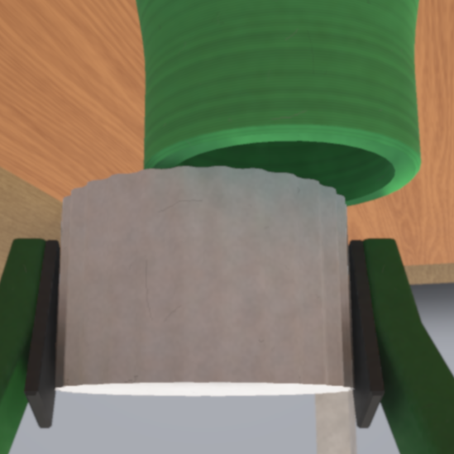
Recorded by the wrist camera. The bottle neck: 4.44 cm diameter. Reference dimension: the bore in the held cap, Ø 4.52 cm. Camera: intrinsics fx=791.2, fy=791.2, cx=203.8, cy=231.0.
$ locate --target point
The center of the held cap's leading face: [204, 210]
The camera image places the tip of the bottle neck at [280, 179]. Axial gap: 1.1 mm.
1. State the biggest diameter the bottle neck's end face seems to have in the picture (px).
265

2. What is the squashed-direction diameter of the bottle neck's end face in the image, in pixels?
80

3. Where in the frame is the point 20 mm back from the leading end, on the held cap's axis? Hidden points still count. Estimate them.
[204, 321]

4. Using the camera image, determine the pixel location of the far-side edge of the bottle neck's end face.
[275, 213]

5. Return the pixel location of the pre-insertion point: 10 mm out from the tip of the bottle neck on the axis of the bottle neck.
[281, 239]

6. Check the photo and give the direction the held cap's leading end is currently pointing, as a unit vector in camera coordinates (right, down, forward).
[0.00, -0.97, 0.24]

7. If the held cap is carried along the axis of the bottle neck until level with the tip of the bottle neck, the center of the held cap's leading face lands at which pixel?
[204, 204]

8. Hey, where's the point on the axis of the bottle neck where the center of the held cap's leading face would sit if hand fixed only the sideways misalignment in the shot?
[280, 186]

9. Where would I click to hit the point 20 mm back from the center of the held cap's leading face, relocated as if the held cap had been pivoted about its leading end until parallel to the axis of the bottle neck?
[204, 321]

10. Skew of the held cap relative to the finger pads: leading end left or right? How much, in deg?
0°

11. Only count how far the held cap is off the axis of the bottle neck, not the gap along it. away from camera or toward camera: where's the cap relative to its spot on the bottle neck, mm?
away from camera, 14.5 mm

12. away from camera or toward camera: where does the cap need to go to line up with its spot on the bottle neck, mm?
toward camera, 14.5 mm
